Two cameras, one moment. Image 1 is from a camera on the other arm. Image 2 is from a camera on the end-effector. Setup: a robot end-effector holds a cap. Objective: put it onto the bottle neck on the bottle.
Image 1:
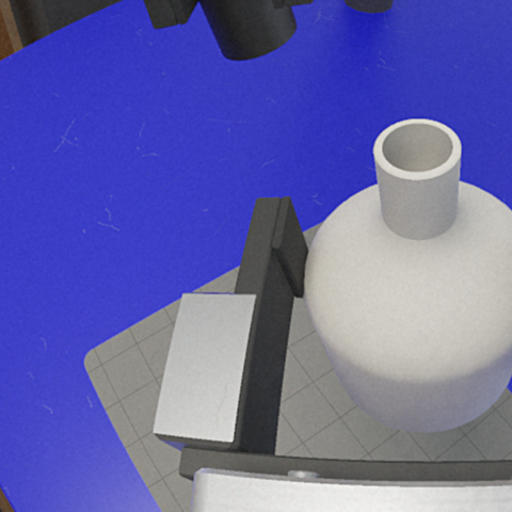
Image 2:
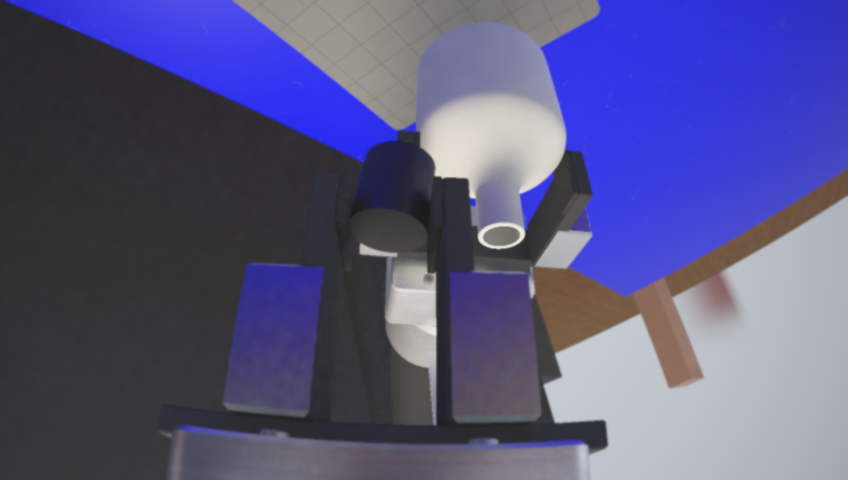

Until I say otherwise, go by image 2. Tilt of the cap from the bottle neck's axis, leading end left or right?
right
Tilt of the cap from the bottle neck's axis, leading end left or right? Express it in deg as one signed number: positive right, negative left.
6
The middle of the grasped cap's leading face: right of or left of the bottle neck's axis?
left
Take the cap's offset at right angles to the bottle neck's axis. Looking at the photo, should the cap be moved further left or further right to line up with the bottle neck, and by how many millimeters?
Further right, 29.7 mm
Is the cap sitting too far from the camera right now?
No
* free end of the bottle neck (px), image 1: (417, 146)
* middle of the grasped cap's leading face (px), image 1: (259, 37)
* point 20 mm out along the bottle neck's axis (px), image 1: (414, 57)
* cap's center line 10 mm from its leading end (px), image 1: (246, 3)
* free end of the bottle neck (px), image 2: (501, 236)
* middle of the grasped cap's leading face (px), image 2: (400, 164)
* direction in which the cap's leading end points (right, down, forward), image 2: [0.12, -0.84, 0.53]
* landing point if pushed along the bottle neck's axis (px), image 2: (400, 154)
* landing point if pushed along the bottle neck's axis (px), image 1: (262, 50)
